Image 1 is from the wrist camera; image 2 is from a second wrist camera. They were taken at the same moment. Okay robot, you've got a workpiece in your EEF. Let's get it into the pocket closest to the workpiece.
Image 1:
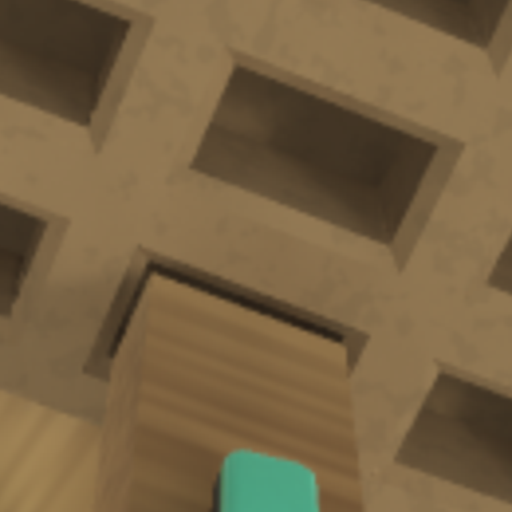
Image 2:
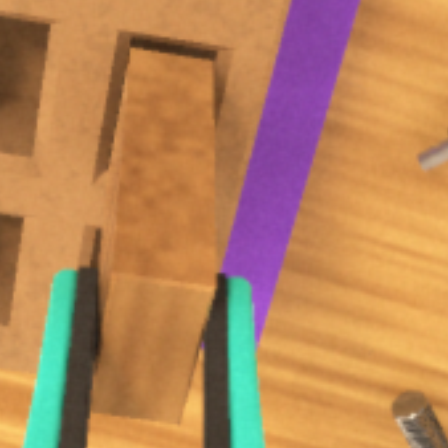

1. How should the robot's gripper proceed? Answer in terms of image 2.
It's lined up and straight, so slide it straight in.
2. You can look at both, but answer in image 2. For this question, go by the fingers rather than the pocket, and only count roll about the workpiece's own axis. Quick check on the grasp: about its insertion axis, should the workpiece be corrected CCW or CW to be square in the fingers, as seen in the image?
CCW
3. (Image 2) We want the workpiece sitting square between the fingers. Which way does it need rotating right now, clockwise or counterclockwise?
It needs rotating counterclockwise, by 7.6°.
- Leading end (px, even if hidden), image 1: [228, 353]
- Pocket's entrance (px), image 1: [225, 354]
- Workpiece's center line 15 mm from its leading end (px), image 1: [227, 421]
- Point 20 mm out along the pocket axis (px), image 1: [224, 446]
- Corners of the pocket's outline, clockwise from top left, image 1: [147, 267], [346, 343], [300, 436], [105, 364]
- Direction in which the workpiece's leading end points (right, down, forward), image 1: [0.00, -0.38, 0.93]
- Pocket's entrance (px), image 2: [160, 119]
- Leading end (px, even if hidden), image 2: [158, 118]
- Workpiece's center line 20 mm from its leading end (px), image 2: [154, 201]
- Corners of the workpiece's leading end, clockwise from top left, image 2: [133, 49], [209, 61], [182, 183], [110, 172]
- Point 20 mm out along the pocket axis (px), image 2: [156, 202]
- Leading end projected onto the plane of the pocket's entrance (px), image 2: [158, 118]
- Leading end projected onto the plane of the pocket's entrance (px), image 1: [228, 352]
